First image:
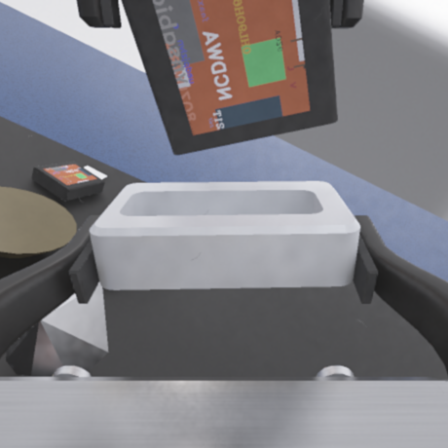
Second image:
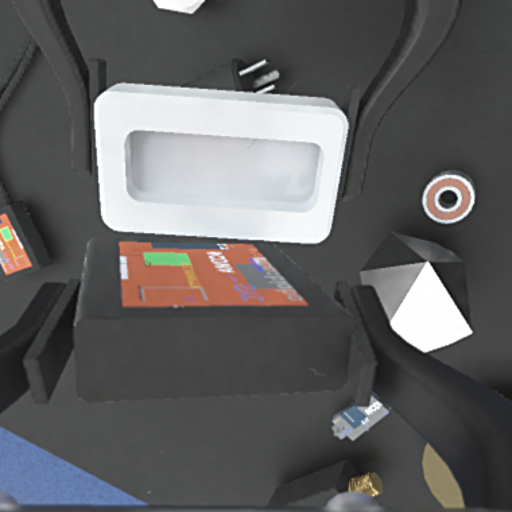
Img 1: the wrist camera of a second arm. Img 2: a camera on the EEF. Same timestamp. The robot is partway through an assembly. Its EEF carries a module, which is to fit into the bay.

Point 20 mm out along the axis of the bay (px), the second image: (221, 197)
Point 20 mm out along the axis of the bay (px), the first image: (220, 125)
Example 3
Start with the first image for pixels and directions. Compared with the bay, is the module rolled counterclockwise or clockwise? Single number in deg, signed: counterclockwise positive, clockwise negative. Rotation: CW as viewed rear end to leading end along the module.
-1
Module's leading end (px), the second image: (184, 267)
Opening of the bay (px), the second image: (223, 173)
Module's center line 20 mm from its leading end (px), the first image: (238, 60)
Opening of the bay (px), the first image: (222, 201)
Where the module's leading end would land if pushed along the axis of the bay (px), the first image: (253, 178)
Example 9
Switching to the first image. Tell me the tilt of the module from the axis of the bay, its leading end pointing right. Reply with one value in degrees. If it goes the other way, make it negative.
12
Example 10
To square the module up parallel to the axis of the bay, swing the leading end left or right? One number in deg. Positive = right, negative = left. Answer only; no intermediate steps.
-12
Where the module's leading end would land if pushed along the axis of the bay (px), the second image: (188, 244)
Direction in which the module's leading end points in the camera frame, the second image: [-0.21, -0.40, 0.89]
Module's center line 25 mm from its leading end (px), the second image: (197, 300)
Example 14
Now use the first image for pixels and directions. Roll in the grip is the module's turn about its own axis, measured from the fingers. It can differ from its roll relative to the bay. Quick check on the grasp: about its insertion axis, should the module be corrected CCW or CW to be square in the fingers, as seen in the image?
CCW
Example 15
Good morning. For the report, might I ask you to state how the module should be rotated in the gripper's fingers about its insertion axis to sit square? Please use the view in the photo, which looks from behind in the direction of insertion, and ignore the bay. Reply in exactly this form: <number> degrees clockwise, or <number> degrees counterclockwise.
4 degrees counterclockwise
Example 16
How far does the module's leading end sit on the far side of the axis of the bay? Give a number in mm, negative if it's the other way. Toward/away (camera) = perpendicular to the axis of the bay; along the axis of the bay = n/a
21.1
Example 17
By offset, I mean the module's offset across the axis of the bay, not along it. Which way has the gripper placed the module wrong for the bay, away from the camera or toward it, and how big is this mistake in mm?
Away from the camera, 21.1 mm.
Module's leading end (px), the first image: (253, 130)
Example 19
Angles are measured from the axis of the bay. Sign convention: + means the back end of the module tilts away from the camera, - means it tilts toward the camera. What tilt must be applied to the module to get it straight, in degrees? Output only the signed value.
+9
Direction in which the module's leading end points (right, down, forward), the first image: [0.20, 0.79, 0.57]
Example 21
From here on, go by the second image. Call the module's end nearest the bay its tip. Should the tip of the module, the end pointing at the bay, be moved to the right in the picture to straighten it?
Yes
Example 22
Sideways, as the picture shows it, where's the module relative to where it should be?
Too far left
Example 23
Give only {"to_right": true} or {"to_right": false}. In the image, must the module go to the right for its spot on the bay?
{"to_right": true}
